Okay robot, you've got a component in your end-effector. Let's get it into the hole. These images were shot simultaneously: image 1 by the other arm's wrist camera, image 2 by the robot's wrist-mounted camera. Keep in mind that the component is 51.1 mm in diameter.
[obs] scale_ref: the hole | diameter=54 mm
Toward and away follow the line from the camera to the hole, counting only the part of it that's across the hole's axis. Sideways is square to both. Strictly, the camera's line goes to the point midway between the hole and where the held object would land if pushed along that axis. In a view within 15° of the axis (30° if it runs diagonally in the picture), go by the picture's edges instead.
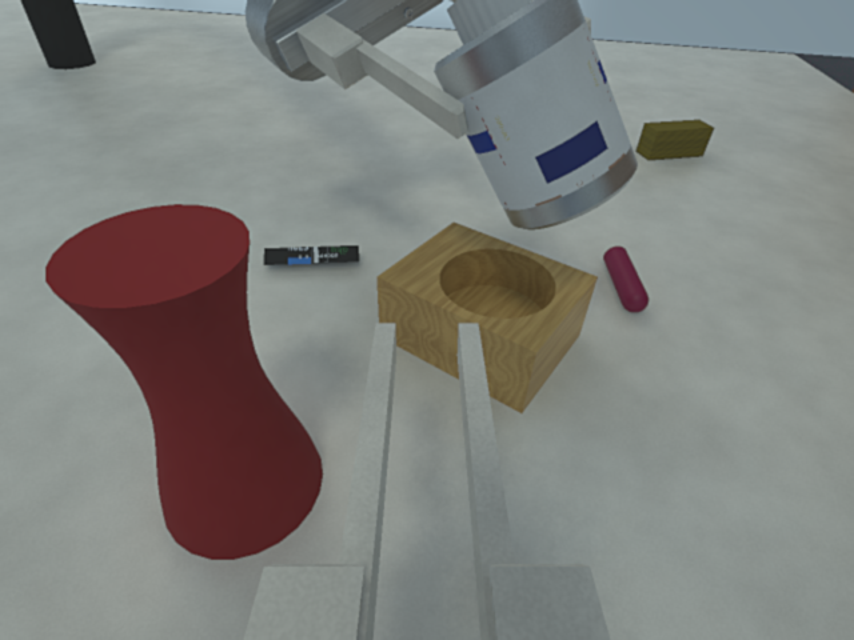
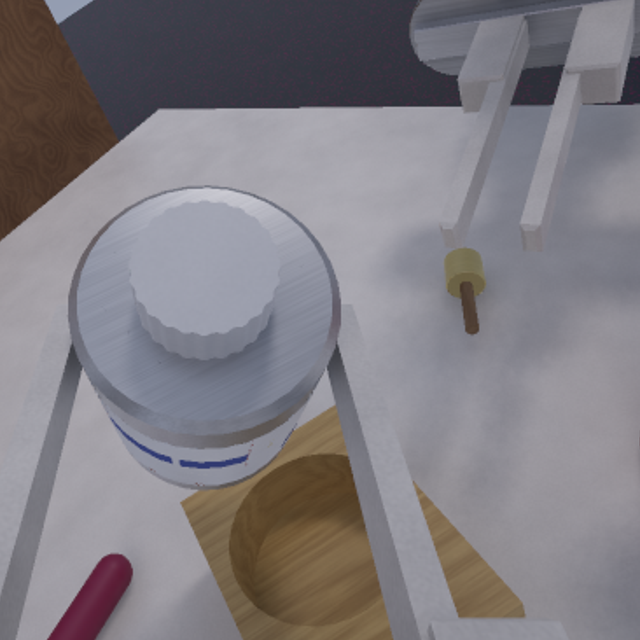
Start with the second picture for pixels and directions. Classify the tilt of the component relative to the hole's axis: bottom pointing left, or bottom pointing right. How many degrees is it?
left, 9.2 deg

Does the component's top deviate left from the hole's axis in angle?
no

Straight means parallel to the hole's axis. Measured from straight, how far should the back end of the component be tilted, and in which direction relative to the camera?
32.9°, away from the camera

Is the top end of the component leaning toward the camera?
Yes

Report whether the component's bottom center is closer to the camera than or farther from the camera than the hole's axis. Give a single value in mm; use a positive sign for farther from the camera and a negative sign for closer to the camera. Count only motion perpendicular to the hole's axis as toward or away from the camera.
23

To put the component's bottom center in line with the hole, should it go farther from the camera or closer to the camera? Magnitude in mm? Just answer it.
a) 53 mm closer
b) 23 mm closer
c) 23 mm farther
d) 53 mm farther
b

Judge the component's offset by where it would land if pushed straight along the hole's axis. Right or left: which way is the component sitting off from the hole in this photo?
left
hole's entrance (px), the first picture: (497, 280)
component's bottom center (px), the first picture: (572, 195)
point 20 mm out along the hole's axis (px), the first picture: (502, 243)
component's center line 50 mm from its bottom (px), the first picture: (517, 72)
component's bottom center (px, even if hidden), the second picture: (204, 396)
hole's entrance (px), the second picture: (315, 531)
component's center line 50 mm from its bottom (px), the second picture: (204, 329)
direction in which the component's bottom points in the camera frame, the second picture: [0.00, 0.42, 0.91]
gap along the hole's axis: 47 mm
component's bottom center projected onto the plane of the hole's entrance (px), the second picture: (260, 490)
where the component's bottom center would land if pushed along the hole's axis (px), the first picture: (549, 291)

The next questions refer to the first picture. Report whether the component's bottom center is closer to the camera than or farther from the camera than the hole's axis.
closer

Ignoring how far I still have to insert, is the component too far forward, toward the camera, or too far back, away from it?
It's too far forward.

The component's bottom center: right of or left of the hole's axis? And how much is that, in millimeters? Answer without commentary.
right, 24 mm

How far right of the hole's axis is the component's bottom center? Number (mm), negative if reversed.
24

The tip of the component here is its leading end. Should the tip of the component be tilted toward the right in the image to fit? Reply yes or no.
no

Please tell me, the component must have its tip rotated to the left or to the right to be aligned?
To the left.
